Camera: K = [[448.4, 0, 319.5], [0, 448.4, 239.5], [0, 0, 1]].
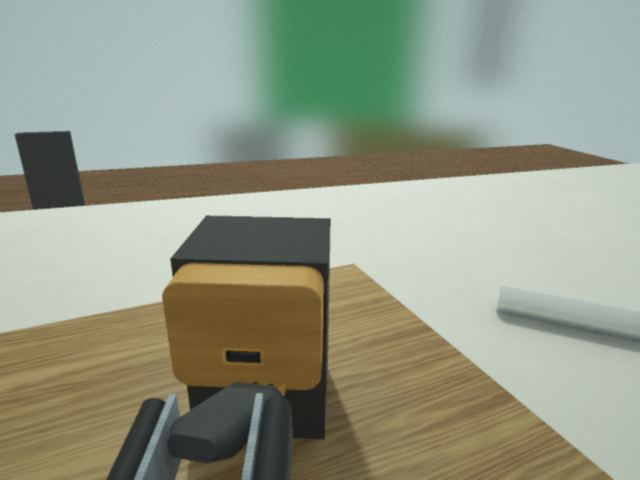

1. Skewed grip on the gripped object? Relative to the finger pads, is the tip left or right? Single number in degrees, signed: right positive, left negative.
15
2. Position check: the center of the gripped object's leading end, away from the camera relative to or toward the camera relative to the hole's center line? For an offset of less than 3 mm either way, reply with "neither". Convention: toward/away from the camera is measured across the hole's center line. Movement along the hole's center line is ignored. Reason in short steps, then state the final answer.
Tip at (268, 385), hole at (243, 356)
Gap along the axis ≈ 8.5 mm
Pushed straight in, it lands at (272, 369)
Its miss has a component of 5.4 px away from the camera
Scale that way ≈ 2.27 px/mm
Offset = 5.4 / 2.27 = 2.4 mm
Final answer: neither
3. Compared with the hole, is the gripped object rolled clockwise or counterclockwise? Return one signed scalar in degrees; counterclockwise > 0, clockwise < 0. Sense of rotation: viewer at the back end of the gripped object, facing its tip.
1
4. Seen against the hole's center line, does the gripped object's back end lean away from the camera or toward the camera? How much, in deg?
toward, 20°
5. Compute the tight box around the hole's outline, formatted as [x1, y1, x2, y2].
[225, 350, 261, 363]
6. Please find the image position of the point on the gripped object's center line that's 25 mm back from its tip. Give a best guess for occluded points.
(237, 410)
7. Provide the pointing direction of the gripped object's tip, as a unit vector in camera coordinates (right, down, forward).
[0.25, 0.03, 0.97]
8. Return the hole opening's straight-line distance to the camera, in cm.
16.7 cm
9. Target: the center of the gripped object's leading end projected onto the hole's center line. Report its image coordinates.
(238, 372)
